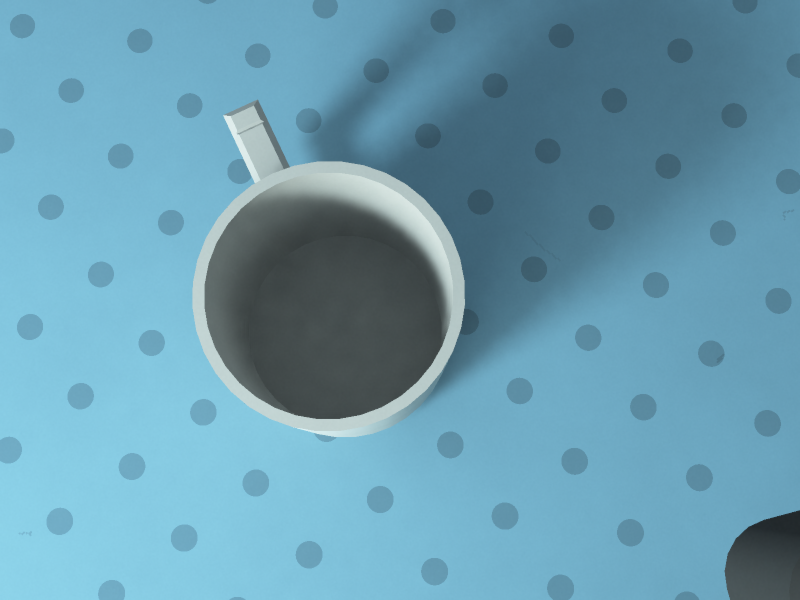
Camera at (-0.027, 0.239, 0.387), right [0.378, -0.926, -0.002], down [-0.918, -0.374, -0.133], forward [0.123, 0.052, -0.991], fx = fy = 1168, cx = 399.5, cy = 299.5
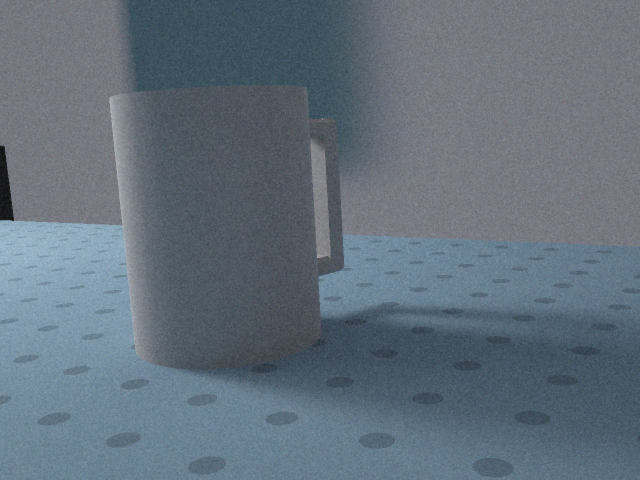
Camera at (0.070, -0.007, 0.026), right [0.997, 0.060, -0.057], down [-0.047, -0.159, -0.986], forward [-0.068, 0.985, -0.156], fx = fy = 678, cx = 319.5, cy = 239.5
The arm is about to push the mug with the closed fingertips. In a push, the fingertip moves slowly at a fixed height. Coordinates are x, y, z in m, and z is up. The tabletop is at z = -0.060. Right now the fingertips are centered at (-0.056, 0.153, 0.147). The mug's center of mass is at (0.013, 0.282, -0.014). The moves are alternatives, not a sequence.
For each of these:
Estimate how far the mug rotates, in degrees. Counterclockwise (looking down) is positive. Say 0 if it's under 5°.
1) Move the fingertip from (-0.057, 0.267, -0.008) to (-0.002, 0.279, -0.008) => 0
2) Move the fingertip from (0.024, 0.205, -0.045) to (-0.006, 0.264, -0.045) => -27
